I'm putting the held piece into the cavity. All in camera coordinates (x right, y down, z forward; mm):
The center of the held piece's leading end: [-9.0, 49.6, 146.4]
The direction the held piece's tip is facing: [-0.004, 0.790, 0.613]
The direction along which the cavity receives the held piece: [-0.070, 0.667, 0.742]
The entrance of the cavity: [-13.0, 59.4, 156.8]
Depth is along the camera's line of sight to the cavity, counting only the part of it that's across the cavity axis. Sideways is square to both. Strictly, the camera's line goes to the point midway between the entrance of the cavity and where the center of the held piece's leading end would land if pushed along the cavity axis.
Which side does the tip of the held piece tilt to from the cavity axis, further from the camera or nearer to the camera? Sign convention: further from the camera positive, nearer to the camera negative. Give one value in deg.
-10
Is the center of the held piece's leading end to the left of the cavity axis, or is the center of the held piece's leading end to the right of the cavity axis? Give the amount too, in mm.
right, 3.0 mm
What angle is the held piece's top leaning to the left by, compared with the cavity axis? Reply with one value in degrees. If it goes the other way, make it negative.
4
